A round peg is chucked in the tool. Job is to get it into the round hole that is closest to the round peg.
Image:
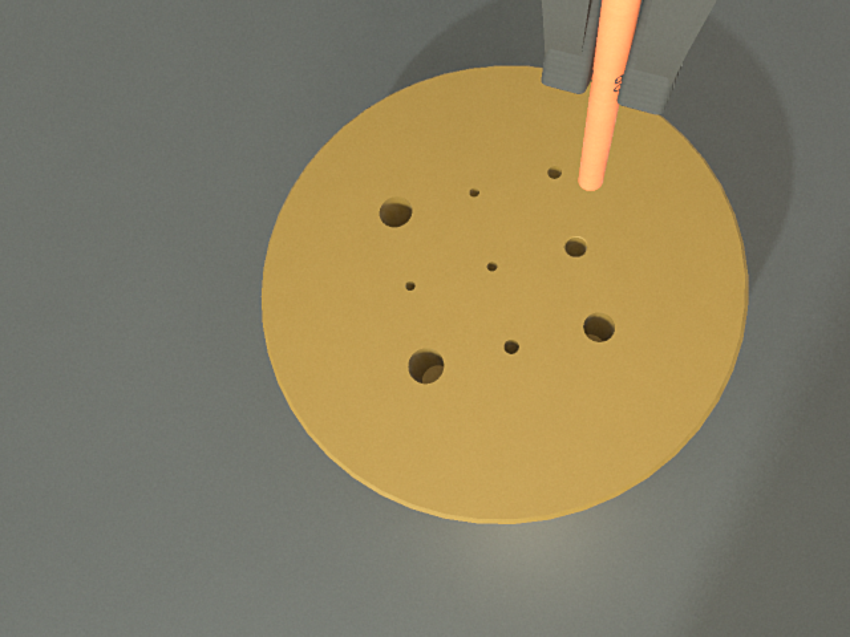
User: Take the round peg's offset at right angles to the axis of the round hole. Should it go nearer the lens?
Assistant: Yes
